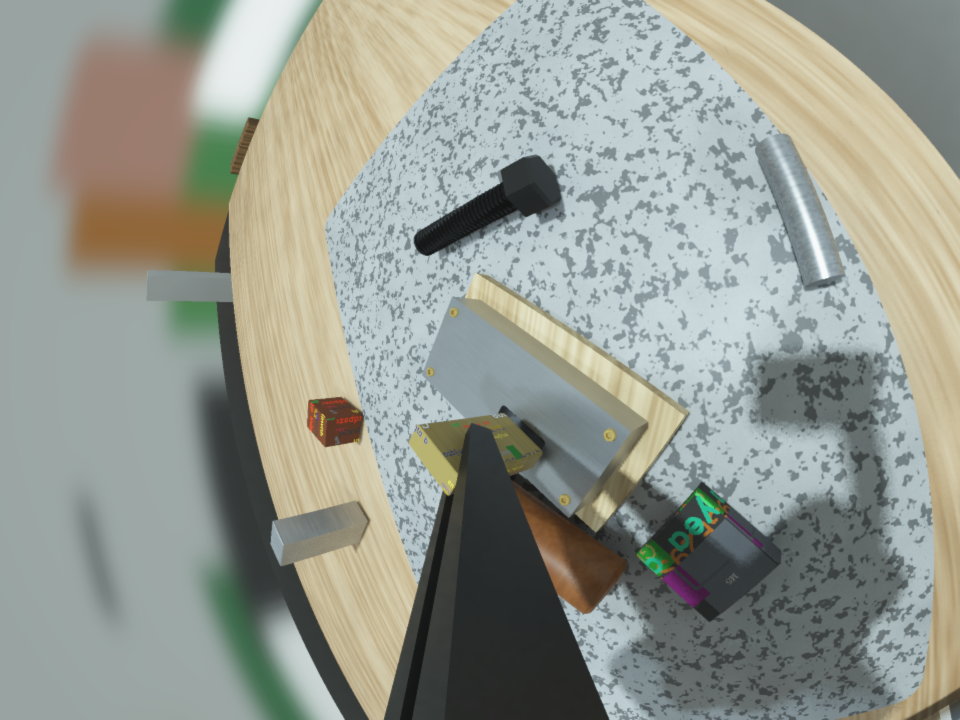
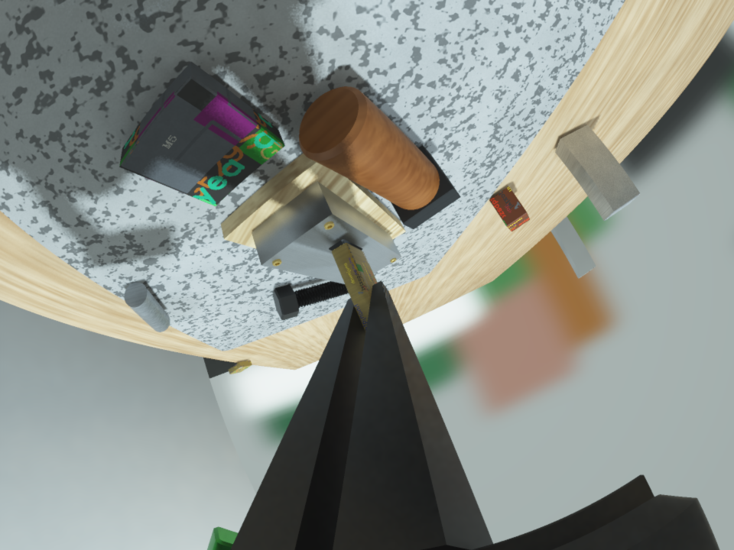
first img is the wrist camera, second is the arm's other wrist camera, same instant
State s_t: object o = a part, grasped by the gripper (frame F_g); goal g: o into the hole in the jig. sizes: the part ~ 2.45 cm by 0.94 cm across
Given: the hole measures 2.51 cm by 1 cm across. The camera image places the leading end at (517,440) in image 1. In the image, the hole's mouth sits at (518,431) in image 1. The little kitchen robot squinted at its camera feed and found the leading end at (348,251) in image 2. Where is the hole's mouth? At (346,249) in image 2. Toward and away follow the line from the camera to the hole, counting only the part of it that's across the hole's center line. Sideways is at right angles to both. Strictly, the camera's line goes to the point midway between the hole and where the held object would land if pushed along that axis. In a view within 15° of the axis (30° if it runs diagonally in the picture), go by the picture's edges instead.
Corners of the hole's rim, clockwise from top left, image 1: (502,403), (546,442), (534,461), (493,422)
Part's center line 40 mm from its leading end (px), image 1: (440,457)
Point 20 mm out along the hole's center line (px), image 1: (485,441)
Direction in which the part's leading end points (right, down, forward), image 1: [0.68, 0.01, 0.73]
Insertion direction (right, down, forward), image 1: [0.67, -0.03, 0.74]
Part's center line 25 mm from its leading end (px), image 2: (366,293)
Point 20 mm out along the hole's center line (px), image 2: (361,280)
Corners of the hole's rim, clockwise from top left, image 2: (327,249), (343,238), (363,249), (349,257)
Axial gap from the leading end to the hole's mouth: 3.0 mm
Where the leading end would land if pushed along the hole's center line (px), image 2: (346,246)
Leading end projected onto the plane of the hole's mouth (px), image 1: (522,438)
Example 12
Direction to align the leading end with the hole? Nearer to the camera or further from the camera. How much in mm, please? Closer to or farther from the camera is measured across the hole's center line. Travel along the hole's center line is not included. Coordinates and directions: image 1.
Further, 0.7 mm
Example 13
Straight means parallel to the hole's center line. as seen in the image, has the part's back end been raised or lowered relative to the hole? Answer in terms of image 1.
it's been raised.
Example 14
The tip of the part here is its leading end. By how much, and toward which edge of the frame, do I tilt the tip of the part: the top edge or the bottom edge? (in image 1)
3° toward the top edge
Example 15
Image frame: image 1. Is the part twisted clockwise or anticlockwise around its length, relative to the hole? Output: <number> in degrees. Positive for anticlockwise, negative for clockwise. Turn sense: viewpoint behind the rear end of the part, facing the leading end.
-2
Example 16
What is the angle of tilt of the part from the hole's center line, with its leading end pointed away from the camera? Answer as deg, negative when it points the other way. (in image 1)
0
